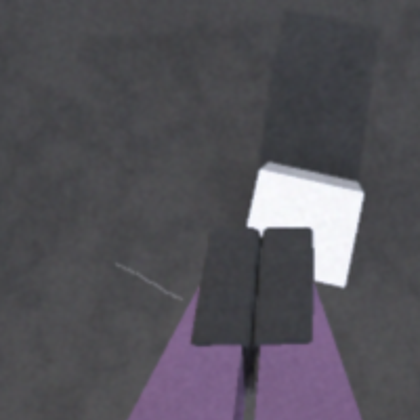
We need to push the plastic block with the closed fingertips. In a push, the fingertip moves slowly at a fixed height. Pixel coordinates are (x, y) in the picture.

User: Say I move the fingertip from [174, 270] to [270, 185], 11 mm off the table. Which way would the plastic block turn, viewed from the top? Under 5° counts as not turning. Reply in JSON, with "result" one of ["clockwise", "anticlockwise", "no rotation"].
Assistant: {"result": "clockwise"}
